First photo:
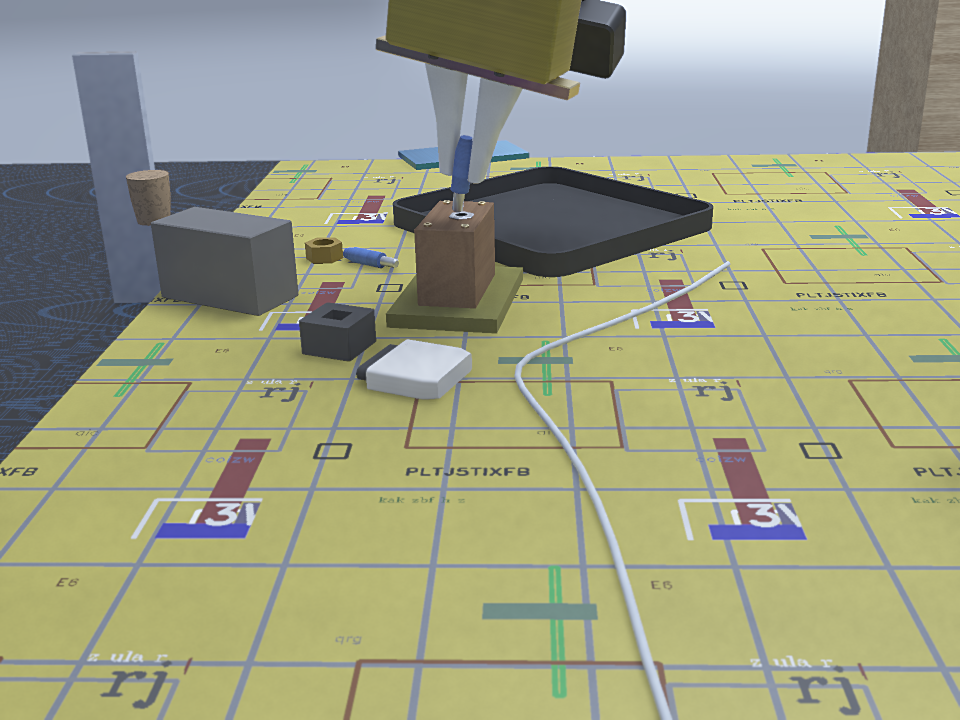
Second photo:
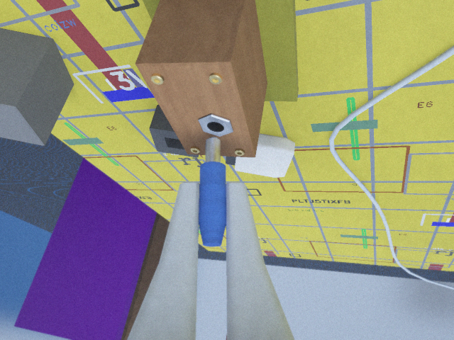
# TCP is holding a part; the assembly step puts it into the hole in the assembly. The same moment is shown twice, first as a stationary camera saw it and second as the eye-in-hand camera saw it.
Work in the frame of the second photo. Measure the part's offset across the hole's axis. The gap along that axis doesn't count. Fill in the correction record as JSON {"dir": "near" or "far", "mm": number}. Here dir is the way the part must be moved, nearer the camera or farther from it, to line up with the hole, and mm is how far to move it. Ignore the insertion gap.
{"dir": "near", "mm": 4}
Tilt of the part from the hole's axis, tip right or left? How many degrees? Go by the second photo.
left, 11 degrees
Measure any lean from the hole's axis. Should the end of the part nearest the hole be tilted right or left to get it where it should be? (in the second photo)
right
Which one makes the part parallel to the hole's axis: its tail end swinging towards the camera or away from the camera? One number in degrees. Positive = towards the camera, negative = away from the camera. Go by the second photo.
1
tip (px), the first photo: (457, 211)
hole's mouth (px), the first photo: (461, 214)
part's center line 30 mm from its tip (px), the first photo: (464, 153)
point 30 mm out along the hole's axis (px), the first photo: (459, 155)
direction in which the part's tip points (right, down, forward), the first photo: [-0.13, 0.86, 0.50]
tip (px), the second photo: (213, 139)
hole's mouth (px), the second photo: (215, 126)
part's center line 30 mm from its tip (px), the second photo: (212, 219)
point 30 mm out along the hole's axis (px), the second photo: (197, 204)
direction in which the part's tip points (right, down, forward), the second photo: [-0.01, -0.91, 0.41]
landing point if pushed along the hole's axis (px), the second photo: (214, 132)
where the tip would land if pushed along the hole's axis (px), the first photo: (457, 216)
